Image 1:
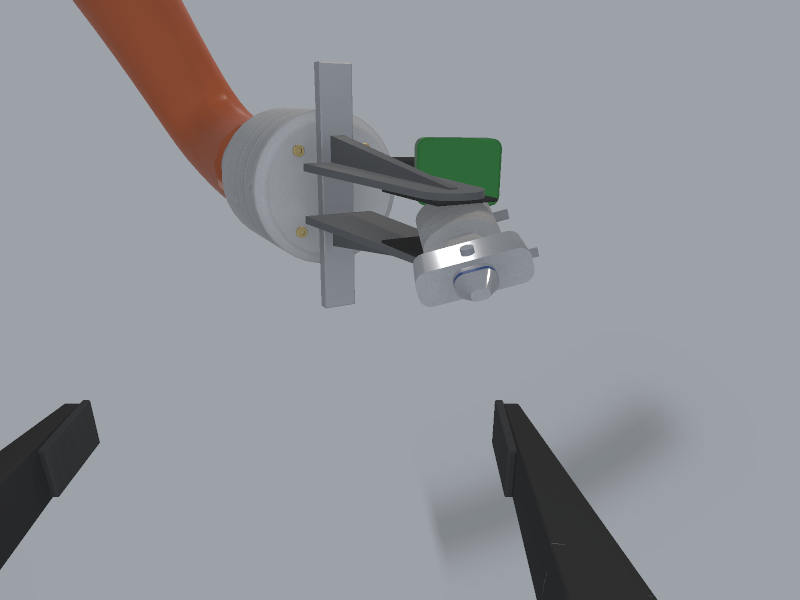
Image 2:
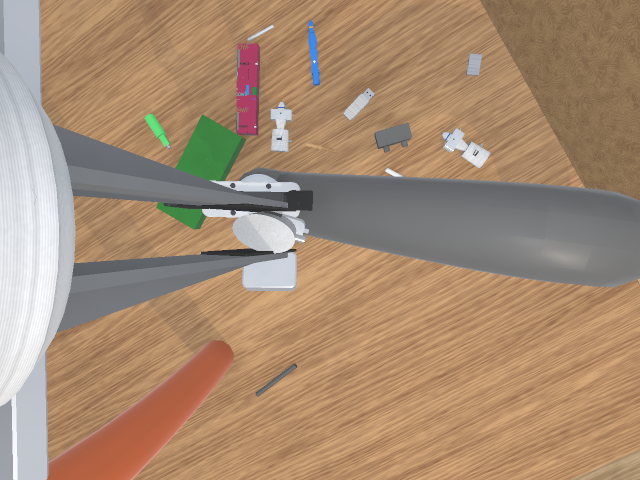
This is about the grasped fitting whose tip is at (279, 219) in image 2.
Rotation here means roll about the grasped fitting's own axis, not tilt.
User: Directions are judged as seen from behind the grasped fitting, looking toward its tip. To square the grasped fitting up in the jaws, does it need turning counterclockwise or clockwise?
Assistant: Counterclockwise

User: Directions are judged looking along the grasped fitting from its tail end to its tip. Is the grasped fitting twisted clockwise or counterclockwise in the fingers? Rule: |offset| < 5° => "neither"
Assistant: Clockwise
